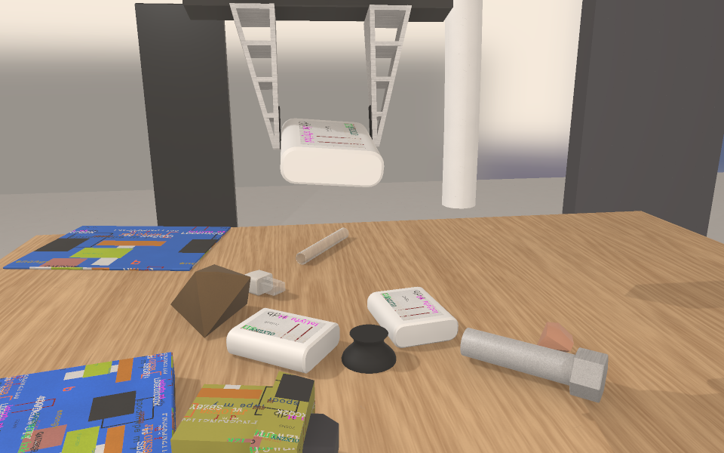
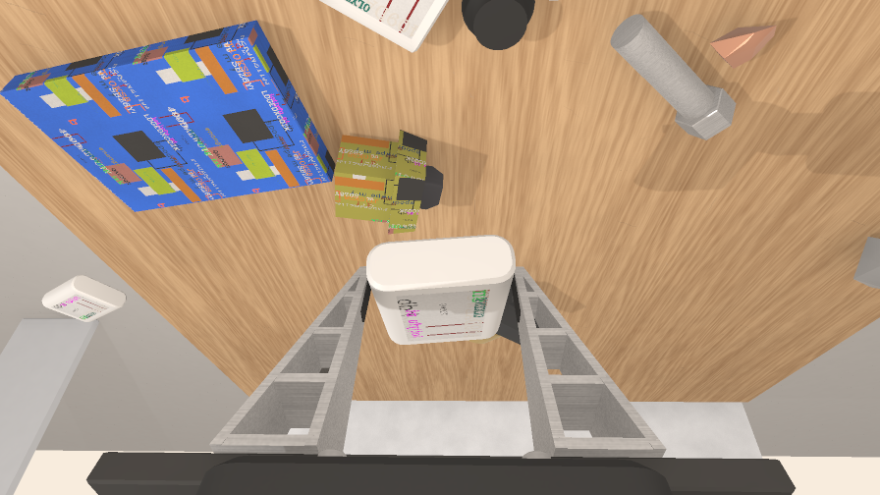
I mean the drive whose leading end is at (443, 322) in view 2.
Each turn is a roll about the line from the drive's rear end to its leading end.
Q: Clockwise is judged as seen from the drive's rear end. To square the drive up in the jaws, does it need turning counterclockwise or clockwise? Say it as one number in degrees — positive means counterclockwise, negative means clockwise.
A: -5
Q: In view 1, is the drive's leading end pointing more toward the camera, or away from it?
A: toward
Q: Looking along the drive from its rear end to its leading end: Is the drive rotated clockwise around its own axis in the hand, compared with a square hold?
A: no
